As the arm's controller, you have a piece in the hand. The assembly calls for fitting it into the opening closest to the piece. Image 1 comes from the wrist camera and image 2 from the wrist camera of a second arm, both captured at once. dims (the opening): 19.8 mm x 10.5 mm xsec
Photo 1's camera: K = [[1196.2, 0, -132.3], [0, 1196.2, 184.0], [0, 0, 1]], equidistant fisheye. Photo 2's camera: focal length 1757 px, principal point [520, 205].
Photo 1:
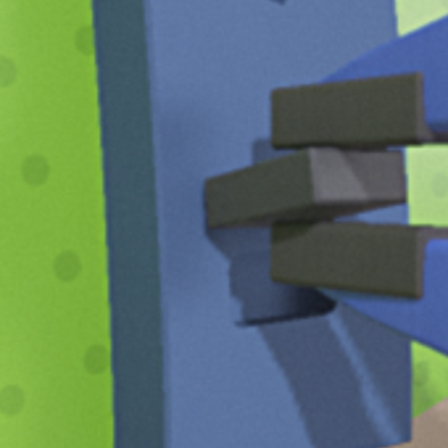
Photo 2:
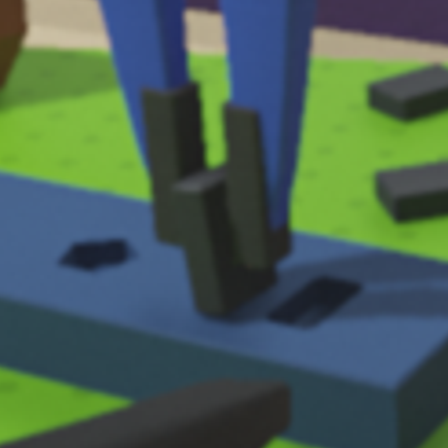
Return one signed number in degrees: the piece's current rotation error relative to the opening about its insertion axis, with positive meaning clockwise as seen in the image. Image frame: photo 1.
3.6

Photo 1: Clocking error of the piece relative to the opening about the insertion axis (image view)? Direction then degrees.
CW 3.6 deg

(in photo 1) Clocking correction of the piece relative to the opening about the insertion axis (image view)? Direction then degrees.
CCW 3.6 deg

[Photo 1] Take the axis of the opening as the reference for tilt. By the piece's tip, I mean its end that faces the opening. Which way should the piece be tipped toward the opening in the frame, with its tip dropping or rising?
rising

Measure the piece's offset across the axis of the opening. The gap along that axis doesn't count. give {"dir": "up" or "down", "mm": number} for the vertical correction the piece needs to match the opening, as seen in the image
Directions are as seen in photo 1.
{"dir": "down", "mm": 11.0}

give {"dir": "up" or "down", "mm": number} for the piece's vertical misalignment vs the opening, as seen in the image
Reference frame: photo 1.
{"dir": "up", "mm": 11.0}

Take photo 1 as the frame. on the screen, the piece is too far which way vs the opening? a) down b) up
b

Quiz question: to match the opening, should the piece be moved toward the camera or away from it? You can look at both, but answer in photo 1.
Away from it

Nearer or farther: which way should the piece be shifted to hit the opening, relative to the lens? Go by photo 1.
Farther

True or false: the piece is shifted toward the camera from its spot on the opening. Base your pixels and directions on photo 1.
True
